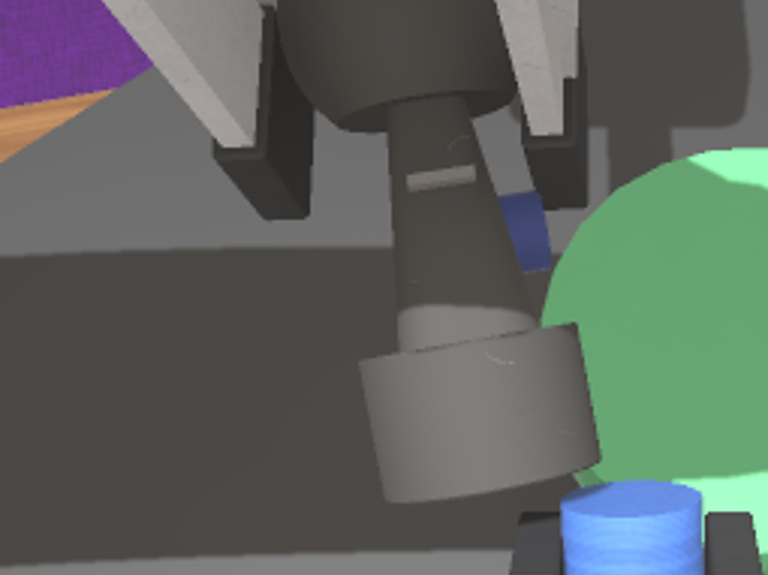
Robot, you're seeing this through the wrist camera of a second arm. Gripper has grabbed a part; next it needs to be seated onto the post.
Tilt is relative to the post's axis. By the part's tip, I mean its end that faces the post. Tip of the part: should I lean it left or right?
Left.

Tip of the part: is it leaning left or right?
Right.

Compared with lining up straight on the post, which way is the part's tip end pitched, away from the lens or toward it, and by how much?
Toward the lens, 8°

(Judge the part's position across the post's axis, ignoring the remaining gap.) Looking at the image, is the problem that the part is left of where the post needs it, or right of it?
It's left of it.
